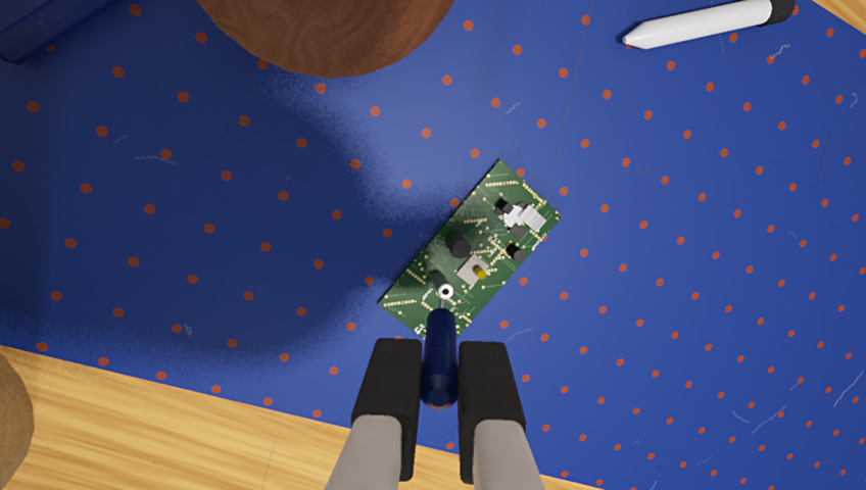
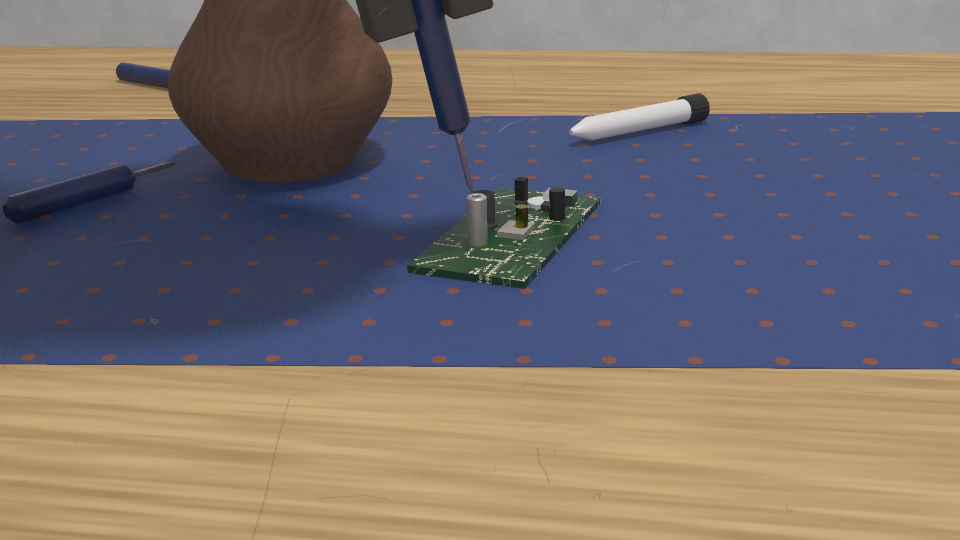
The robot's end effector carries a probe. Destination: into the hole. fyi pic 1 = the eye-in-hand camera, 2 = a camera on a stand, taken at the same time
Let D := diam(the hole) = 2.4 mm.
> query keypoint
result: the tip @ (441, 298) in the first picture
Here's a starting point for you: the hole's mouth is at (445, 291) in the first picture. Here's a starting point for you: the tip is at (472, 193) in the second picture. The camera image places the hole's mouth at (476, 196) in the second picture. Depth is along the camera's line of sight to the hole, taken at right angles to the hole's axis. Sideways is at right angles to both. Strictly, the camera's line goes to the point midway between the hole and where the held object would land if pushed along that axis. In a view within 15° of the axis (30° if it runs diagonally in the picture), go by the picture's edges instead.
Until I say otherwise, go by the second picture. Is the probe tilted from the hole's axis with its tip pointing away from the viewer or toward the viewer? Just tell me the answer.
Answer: away
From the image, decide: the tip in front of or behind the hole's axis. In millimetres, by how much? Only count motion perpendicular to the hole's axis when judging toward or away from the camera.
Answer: in front, 2.0 mm
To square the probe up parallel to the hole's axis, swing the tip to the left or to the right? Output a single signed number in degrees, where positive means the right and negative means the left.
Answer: -12
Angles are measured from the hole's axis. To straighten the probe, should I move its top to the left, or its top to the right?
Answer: Top to the right
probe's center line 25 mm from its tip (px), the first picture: (441, 329)
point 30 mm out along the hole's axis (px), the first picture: (469, 328)
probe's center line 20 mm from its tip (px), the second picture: (454, 122)
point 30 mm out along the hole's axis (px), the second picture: (473, 83)
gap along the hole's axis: 1.4 mm
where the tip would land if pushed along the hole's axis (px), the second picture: (472, 198)
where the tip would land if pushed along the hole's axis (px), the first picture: (441, 296)
